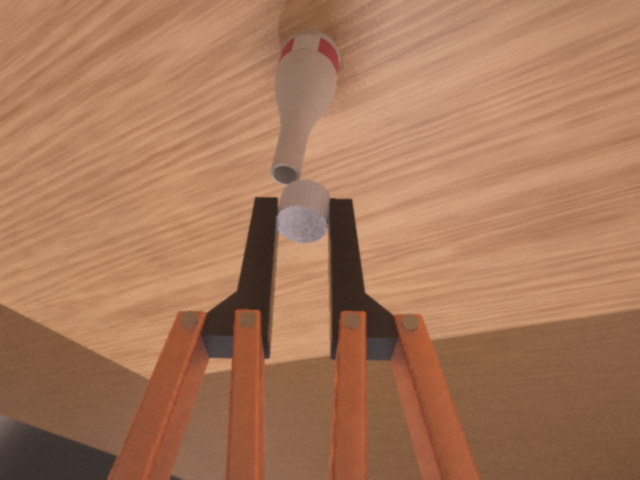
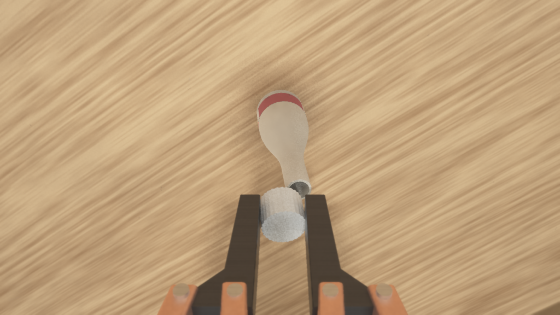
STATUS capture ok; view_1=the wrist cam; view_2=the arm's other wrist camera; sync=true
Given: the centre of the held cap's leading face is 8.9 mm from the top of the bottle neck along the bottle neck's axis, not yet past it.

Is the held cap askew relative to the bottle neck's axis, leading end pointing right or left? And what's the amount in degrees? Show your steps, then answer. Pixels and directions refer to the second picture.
Leading end at (280,202)
10 mm back along its center line: (283,221)
If it were straight, that would be at (283,219)
The difference has a component of 0.6 px left
At about 2.69 px/mm, that's 0.6 / 2.69 = 0.2 mm
Its rear end leans asin(0.2 / 10) = 1° that way, so its leading end points right
=> 1 degree right

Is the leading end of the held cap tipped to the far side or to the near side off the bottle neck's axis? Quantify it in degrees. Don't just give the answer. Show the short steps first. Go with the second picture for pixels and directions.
If it were straight, the held cap would be seen about 38° from end-on
It's seen about 45° from end-on
Its rear end leans 45 - 38 = 7° to the far side, so its leading end points to the near side
=> 7 degrees to the near side

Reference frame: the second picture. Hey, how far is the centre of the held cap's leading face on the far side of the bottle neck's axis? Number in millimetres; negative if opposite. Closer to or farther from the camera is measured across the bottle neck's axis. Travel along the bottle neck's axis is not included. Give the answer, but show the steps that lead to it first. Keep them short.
The second picture: leading end at (280,202), bottle neck at (298,190)
The first picture: leading end at (306,198), bottle neck at (285,175)
Let g be the gap along the axis, d the offset away from the second picture's camera, and s the offset to the right in the second picture
s ≈ -8.2 mm
In the second picture it looks 3.1 mm out along the axis: 0.61 g + 0.79 d + 0.03 s = 3.1
In the first picture it looks 6.1 mm out along the axis: 0.72 g - 0.65 d + 0.24 s = 6.1
Solving: g = 8.9 mm, d = -2.6 mm
=> -2.6

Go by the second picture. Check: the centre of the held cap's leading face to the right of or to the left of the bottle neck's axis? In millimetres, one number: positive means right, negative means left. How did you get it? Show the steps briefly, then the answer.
Leading end at (280,202), bottle neck at (298,190)
Gap along the axis ≈ 8.9 mm
Pushed straight on, it lands at (278,189)
Its miss has a component of 20.1 px left
Scale that way ≈ 2.44 px/mm
Offset = 20.1 / 2.44 = 8.2 mm
=> -8.2
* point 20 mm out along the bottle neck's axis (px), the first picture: (275,218)
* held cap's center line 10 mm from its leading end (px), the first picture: (302,219)
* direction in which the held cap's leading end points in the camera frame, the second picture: [-0.11, -0.63, 0.77]
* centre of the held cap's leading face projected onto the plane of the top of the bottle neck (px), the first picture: (309,180)
